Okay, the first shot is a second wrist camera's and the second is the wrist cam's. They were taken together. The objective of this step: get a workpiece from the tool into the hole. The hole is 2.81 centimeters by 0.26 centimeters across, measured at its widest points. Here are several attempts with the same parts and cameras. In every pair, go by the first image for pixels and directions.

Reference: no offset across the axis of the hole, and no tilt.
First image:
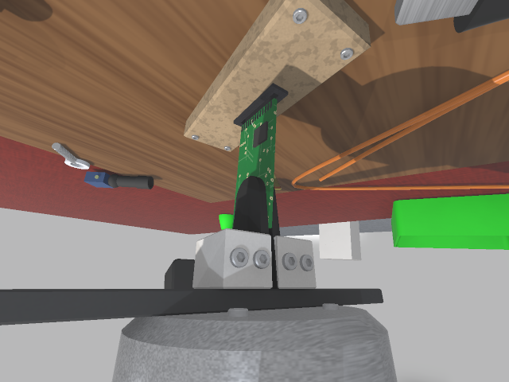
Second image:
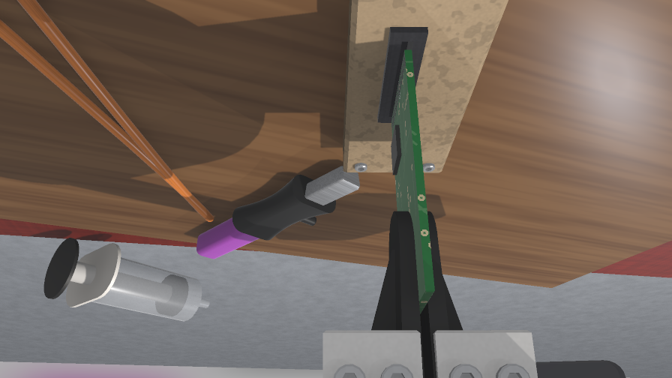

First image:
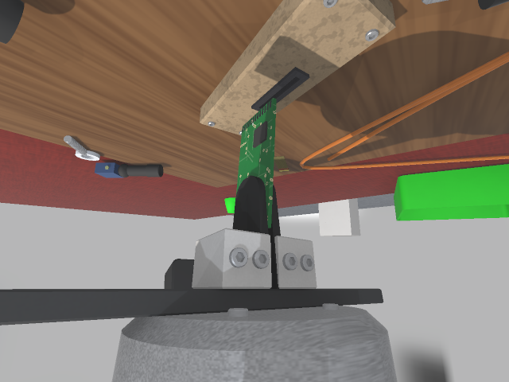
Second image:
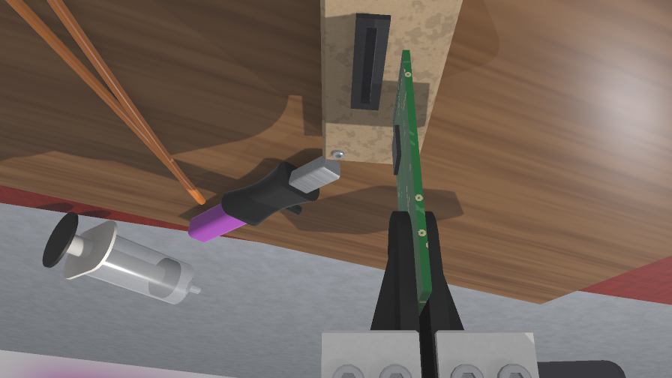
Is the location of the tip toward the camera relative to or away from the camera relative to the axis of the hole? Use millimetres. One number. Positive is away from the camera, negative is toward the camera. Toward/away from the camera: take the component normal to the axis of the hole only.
-0.7

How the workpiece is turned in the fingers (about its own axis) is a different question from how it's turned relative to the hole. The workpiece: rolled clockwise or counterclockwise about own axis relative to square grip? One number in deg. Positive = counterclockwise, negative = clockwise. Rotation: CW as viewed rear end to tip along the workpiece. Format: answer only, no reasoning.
2

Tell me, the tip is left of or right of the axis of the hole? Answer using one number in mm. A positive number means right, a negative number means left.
-9.3

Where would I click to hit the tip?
(257, 113)

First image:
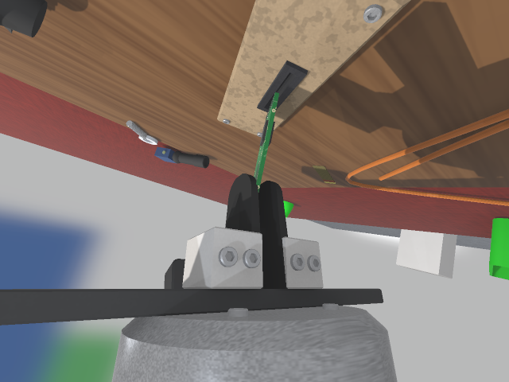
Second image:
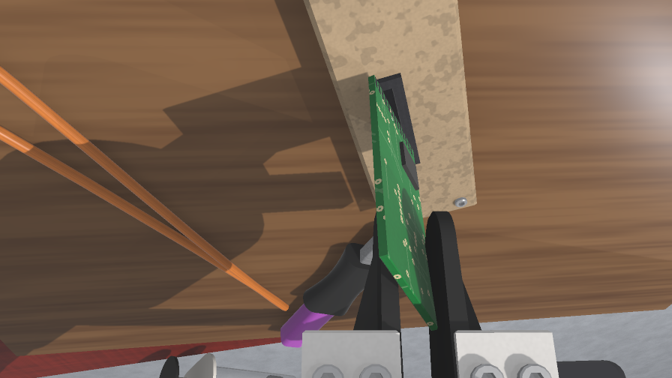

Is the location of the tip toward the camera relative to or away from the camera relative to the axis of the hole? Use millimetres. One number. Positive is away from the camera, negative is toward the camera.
6.8

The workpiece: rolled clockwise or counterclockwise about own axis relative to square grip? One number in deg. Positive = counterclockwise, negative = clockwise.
27

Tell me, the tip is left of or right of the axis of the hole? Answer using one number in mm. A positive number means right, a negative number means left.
-1.0

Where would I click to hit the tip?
(271, 106)

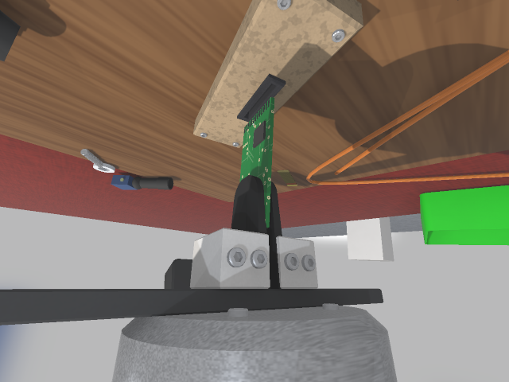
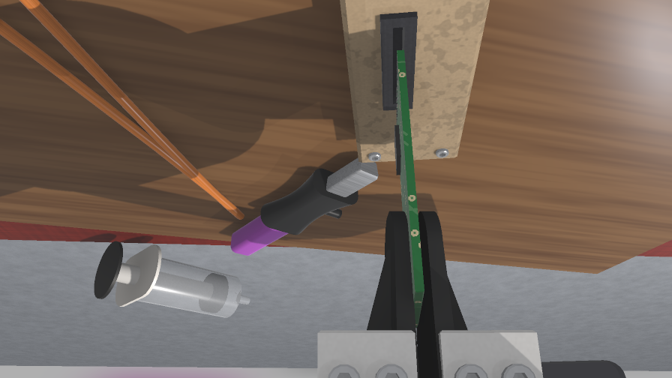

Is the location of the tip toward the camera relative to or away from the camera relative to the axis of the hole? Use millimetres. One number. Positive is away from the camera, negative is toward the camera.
0.0

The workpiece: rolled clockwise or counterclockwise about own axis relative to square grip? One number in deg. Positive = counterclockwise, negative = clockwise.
6

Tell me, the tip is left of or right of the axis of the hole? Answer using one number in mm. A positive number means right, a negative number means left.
0.0

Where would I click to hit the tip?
(257, 113)

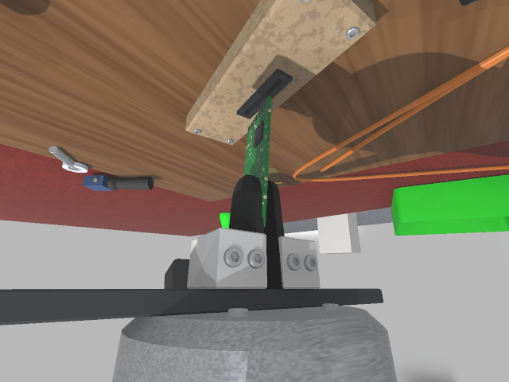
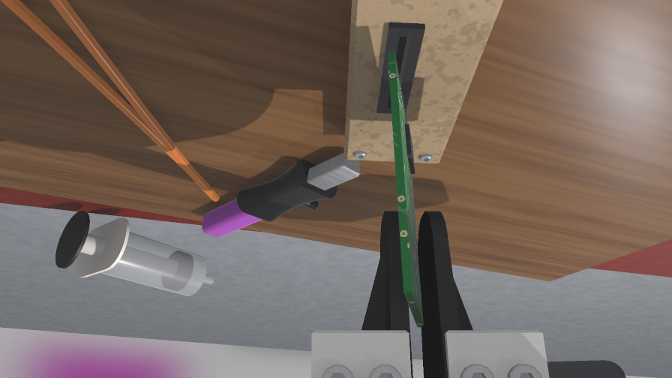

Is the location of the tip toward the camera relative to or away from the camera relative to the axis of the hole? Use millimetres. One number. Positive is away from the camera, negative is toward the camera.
2.8

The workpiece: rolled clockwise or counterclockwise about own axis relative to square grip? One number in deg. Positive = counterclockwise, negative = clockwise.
14

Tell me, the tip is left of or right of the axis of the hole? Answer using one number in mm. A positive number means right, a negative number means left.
-1.5

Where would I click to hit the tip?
(258, 114)

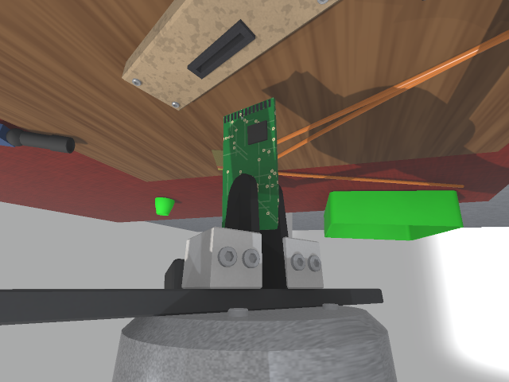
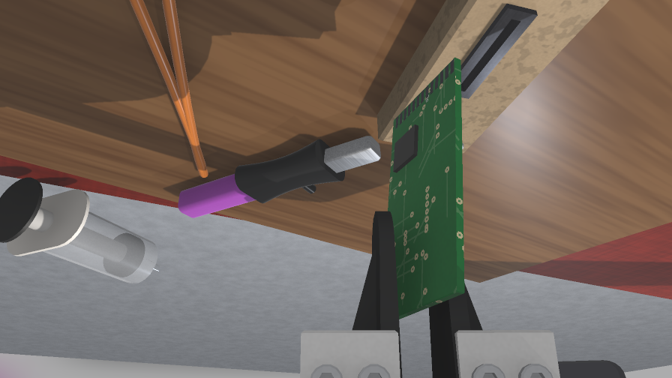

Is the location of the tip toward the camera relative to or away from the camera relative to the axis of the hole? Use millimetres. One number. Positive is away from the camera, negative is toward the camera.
11.5

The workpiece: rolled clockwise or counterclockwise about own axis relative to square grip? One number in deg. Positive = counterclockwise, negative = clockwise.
-24

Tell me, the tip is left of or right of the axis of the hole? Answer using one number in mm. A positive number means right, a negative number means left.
15.0

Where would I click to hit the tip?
(247, 107)
